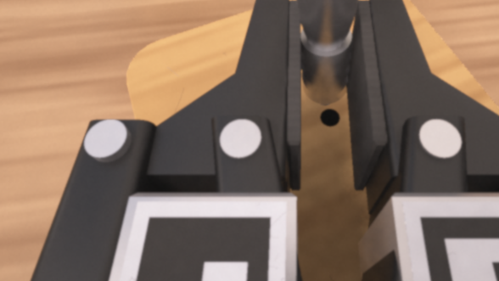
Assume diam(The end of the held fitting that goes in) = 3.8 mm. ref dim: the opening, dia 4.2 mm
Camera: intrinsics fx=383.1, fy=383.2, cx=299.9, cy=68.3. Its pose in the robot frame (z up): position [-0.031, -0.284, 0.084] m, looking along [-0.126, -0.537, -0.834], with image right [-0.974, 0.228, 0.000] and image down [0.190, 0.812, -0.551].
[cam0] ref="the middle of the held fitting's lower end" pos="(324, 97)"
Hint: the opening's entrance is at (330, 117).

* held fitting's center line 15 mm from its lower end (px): (325, 58)
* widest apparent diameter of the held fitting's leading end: 18 px
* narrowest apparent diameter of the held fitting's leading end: 16 px
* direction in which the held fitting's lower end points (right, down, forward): [0.04, 0.53, 0.85]
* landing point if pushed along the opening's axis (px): (324, 103)
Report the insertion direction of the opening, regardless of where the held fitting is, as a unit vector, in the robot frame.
[0.00, 0.00, -1.00]
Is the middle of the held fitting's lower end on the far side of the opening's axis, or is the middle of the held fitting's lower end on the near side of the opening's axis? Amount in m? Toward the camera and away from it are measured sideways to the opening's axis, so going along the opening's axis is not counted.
0.0031 m to the far side
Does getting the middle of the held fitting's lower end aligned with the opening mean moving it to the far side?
no
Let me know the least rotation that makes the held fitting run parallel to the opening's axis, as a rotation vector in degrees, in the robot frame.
[1, -3, 0]
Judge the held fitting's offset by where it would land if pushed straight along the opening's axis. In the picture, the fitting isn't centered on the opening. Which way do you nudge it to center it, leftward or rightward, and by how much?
Rightward, 1.6 mm
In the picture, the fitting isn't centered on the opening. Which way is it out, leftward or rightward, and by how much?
Leftward, 1.6 mm
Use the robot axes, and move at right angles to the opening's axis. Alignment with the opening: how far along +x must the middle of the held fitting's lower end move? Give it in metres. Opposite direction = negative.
-0.0004
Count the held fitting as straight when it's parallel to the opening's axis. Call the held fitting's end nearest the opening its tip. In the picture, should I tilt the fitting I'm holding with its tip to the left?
Yes
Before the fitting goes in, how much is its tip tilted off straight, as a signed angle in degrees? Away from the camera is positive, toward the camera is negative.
+2°
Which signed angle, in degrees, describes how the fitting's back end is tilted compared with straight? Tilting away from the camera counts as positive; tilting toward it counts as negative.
-2°
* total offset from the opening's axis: 0.0035 m
